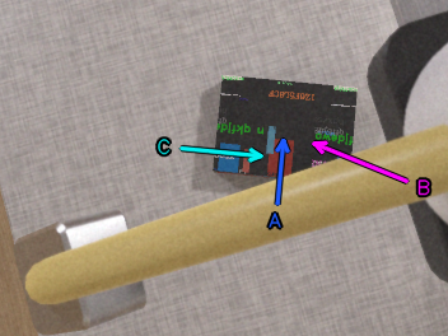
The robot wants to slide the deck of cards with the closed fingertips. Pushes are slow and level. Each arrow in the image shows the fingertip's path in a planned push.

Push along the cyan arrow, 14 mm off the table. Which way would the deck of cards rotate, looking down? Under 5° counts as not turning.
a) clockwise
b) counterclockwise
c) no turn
b
